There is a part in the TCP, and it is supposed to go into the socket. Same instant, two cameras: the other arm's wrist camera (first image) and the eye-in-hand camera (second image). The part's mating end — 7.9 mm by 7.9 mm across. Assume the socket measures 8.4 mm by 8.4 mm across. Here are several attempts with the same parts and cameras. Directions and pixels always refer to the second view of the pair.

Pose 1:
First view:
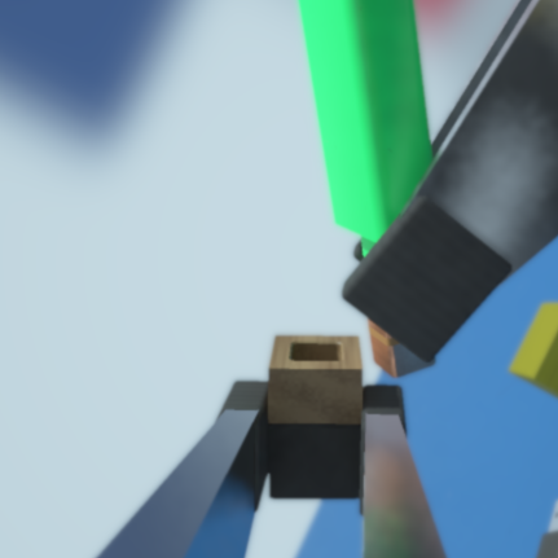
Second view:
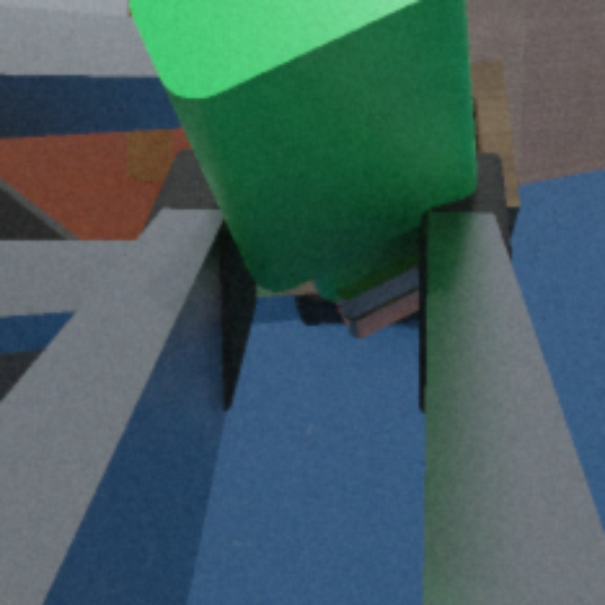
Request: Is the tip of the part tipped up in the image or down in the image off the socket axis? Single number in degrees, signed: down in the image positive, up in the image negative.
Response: 9.8
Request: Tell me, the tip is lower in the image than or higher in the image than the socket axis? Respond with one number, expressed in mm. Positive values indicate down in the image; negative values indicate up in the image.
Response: 15
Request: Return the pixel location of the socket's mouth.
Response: [435, 138]

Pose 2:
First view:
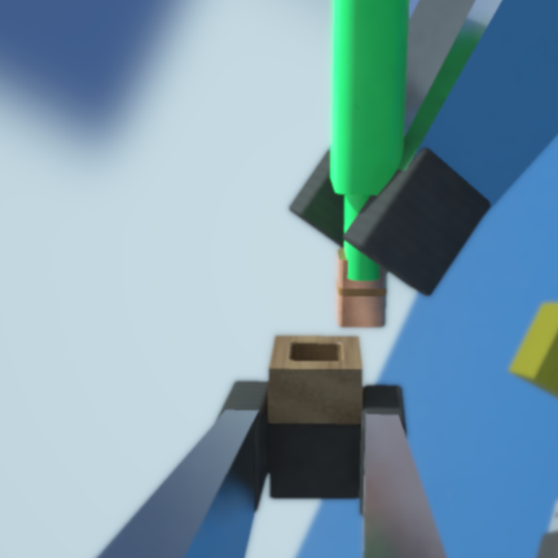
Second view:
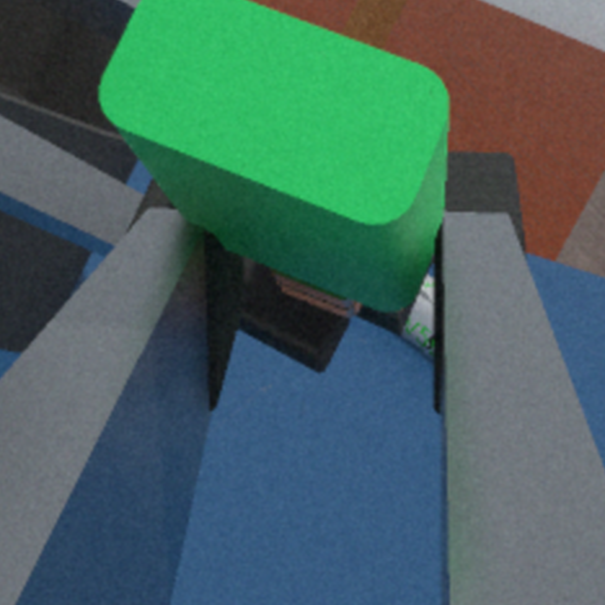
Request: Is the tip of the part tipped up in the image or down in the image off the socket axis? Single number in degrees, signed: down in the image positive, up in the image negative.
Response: 0.0
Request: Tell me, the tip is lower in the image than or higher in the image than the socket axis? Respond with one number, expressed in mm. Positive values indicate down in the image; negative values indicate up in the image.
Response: 7
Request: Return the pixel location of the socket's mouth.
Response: [359, 205]

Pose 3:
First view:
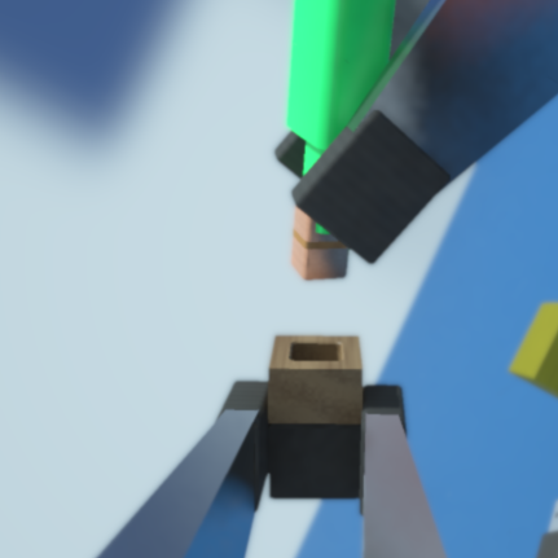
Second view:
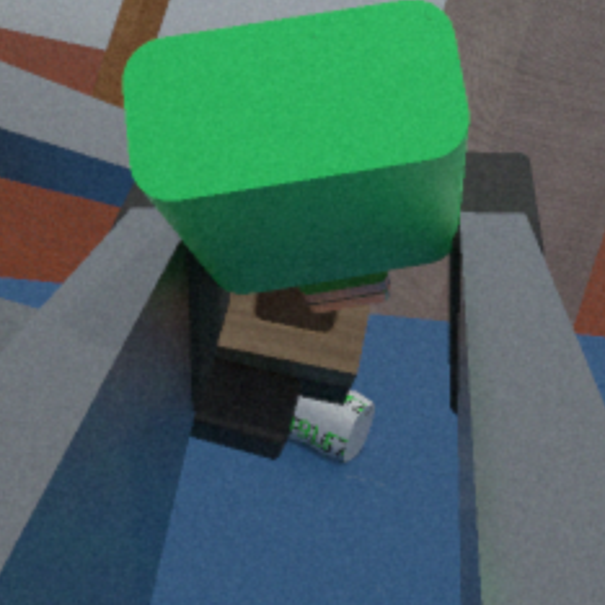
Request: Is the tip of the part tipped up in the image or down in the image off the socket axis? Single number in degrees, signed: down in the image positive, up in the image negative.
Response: -3.0
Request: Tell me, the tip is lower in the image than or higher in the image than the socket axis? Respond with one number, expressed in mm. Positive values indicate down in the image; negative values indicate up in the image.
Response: 1
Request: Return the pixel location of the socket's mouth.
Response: [300, 285]
